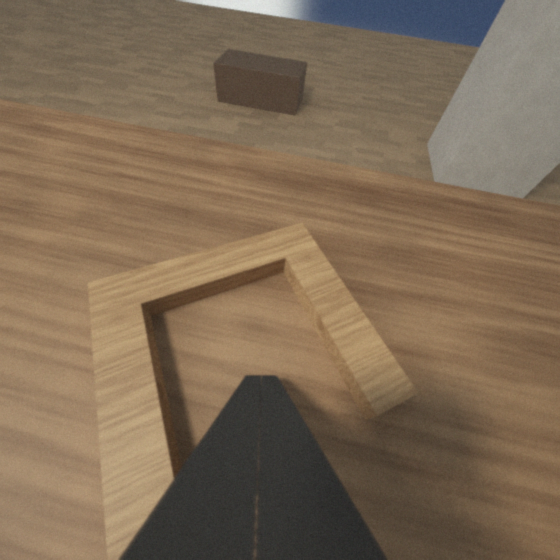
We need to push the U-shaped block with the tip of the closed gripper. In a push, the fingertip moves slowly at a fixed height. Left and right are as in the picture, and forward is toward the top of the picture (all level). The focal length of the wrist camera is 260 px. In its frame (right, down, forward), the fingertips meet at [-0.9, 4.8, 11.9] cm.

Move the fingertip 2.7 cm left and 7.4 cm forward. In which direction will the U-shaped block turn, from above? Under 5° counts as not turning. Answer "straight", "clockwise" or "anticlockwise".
straight
